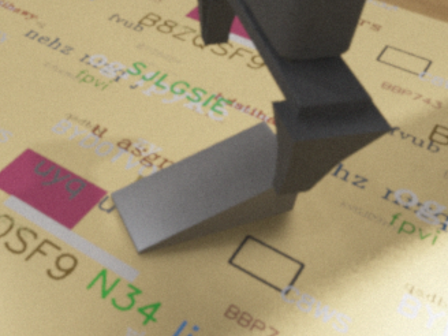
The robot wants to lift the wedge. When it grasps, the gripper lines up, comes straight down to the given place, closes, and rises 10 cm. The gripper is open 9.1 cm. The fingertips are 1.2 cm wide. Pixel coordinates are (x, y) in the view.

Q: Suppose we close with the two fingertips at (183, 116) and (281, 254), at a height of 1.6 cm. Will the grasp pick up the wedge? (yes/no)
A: yes
